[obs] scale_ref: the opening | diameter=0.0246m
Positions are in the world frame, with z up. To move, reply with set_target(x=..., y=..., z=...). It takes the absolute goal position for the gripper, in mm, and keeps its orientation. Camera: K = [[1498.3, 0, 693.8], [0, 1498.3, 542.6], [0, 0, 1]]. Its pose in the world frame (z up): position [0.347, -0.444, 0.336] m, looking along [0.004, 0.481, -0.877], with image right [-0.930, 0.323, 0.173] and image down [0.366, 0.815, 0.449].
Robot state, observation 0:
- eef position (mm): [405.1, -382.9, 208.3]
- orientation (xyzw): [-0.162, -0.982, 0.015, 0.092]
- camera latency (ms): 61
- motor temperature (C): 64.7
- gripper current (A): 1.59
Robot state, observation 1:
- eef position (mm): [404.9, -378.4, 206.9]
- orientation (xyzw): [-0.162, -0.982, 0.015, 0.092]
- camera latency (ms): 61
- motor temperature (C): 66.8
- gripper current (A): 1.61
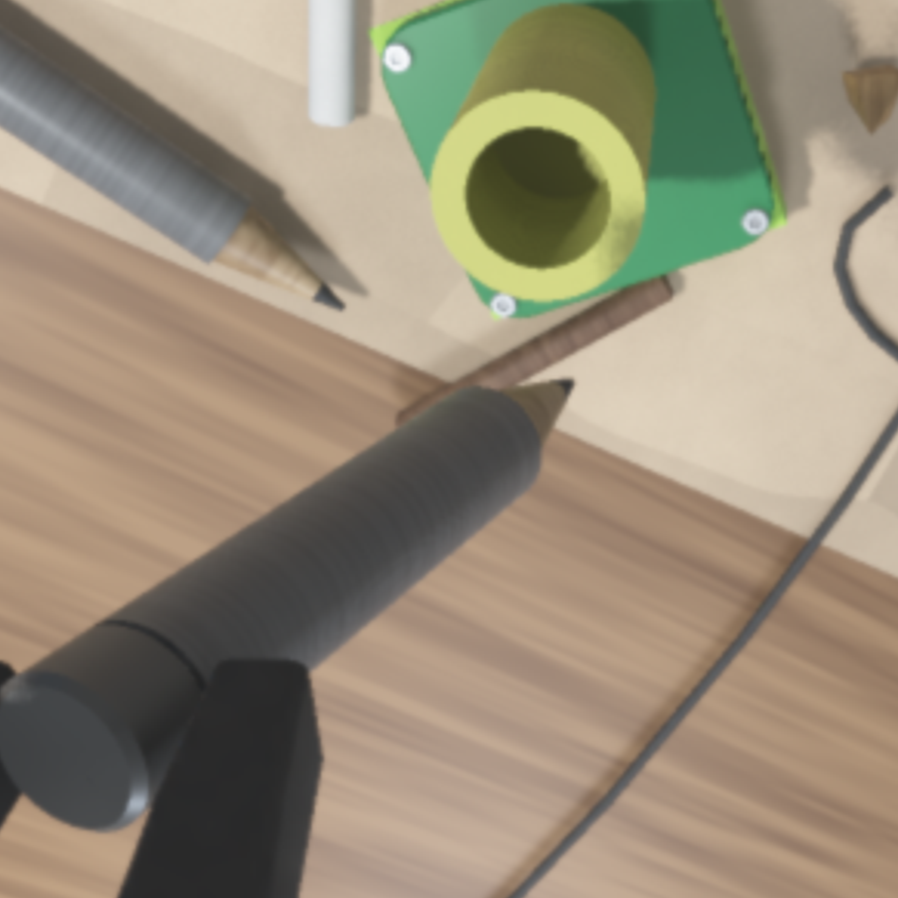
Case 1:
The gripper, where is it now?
[404.9, -378.4, 206.9]
